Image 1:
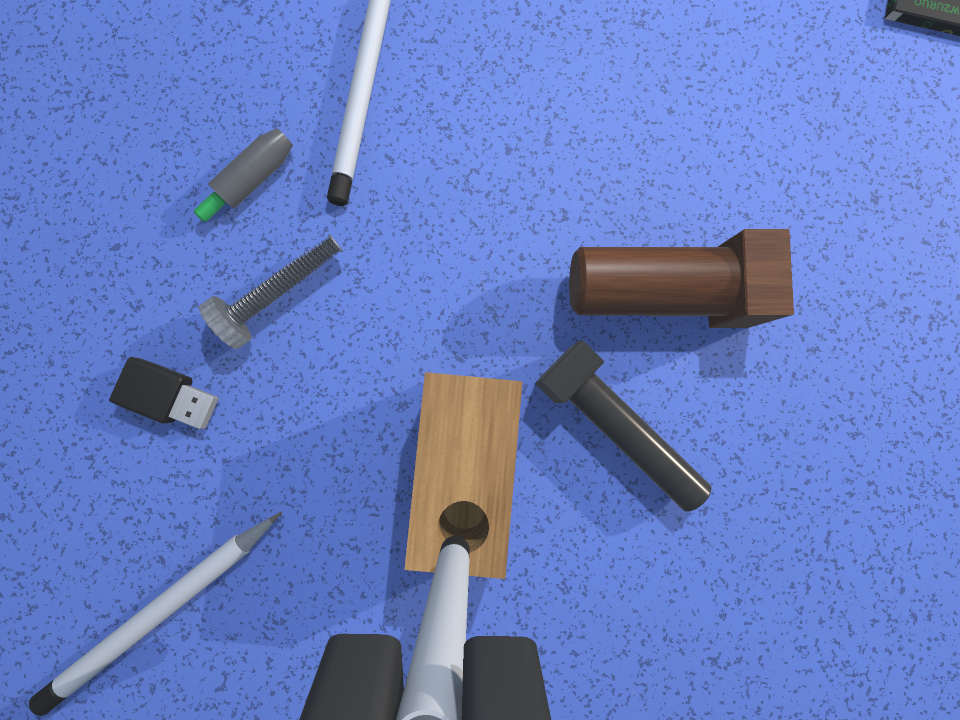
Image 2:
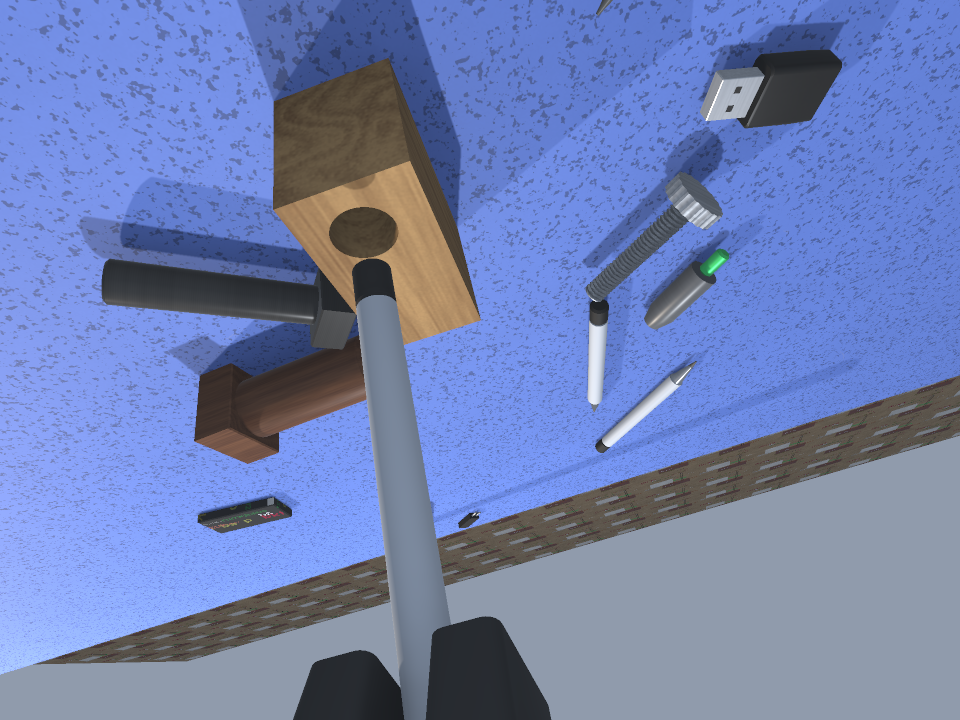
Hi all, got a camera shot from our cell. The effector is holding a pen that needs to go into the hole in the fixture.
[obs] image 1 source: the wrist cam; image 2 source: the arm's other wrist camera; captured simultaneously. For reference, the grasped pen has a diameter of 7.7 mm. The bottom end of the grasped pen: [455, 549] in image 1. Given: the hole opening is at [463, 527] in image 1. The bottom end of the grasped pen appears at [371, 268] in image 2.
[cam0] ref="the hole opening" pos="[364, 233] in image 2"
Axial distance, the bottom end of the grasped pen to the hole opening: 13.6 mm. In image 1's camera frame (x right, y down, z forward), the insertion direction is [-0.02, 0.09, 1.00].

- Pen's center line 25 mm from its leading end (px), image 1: [450, 578]
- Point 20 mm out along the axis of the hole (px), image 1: [462, 544]
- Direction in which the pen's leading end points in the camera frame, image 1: [-0.01, 0.10, 1.00]
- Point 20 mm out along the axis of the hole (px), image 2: [373, 304]
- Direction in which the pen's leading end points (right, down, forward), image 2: [-0.21, -0.83, 0.52]
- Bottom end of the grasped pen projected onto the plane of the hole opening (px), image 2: [365, 221]
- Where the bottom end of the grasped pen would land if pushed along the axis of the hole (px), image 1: [456, 537]
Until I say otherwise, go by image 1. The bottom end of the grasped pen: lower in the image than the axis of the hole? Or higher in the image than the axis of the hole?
Lower
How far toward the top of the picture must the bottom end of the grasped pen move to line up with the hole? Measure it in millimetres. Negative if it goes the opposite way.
3
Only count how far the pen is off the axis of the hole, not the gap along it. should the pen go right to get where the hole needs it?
yes
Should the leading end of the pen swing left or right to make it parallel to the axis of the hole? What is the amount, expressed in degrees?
1° left
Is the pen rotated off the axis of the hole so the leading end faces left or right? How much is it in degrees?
1° right
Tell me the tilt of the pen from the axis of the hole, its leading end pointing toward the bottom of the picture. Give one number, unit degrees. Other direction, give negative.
0
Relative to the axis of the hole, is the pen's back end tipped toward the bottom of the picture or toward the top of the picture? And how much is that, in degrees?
0°
